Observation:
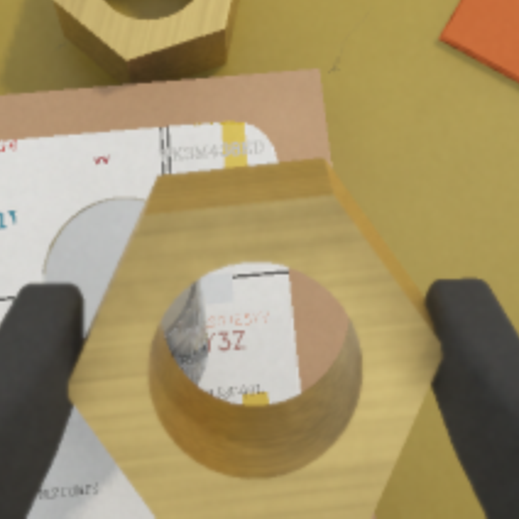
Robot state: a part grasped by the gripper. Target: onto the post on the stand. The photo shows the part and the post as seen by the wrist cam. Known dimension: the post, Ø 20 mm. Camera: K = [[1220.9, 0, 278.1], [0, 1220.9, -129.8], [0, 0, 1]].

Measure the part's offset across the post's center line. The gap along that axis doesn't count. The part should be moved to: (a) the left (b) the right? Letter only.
a

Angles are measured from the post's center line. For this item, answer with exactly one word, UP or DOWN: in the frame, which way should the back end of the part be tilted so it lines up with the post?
UP

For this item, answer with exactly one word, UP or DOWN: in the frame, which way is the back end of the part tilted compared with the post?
DOWN

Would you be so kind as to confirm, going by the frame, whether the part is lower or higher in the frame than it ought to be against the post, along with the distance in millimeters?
Lower, 7 mm
